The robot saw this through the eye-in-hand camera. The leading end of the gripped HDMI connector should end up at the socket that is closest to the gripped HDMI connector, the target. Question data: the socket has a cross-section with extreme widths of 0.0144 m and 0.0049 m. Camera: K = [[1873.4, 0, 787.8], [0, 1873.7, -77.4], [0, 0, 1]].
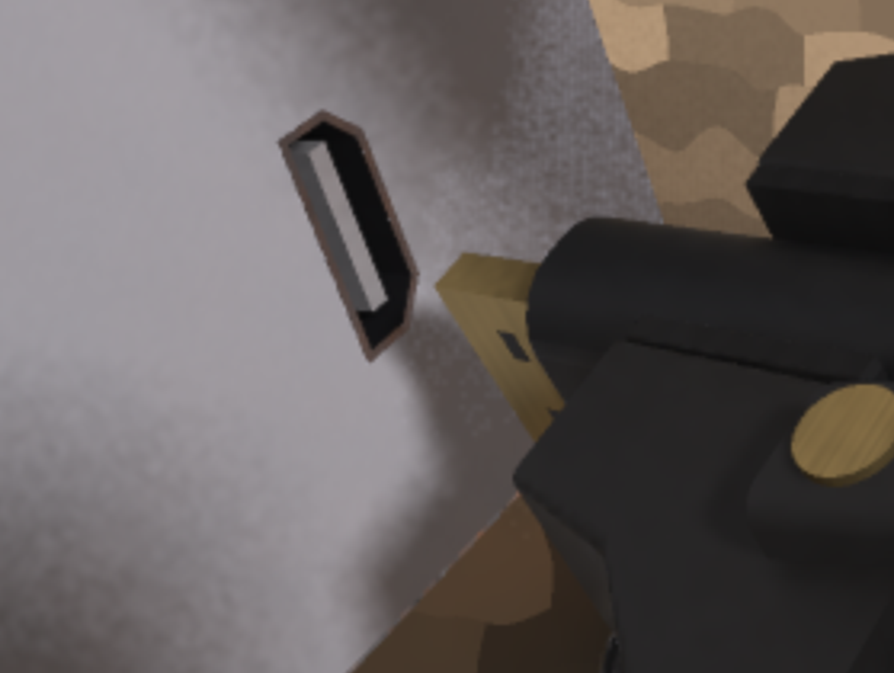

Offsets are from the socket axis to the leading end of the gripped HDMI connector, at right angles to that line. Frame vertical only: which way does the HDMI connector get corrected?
Toward the top
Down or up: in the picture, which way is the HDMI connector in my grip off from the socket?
down
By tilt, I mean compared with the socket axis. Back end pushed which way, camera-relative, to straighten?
Away from the camera.
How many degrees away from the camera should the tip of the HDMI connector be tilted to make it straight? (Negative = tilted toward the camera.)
-5°
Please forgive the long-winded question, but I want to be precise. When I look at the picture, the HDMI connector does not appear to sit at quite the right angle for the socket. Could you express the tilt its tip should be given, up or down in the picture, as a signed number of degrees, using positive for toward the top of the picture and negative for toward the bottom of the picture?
-3°
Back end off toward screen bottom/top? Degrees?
Toward screen bottom, 3°
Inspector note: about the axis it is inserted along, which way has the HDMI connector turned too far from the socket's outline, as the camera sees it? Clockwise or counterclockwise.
counterclockwise
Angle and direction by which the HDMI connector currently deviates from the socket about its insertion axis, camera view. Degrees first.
11° counterclockwise
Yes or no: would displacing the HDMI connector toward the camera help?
Yes
